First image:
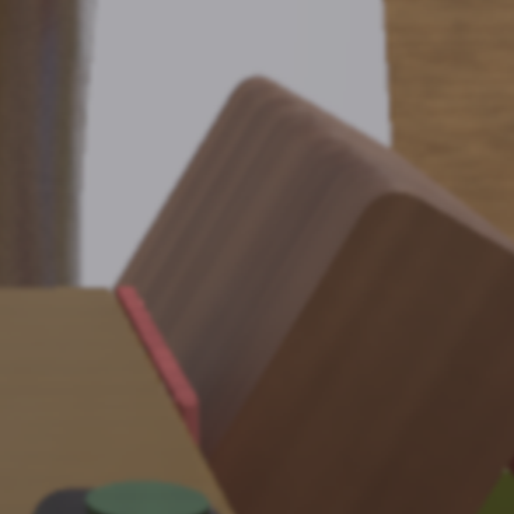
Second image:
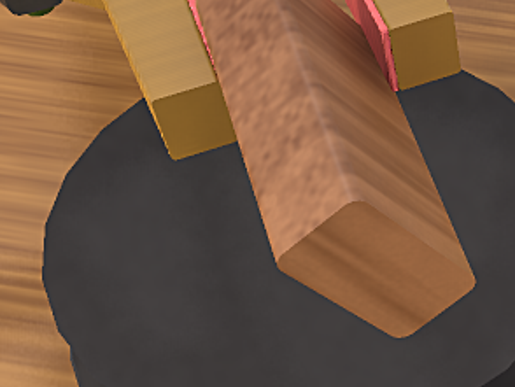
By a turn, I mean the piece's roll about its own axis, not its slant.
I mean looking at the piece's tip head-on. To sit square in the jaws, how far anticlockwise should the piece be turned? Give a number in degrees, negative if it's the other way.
-31
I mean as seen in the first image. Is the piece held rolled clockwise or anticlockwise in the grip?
clockwise
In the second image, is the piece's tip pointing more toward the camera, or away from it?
toward
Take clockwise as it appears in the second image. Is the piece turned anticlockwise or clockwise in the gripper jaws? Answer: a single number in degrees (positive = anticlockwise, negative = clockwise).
31
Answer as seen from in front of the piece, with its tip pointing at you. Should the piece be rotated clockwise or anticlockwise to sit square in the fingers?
clockwise
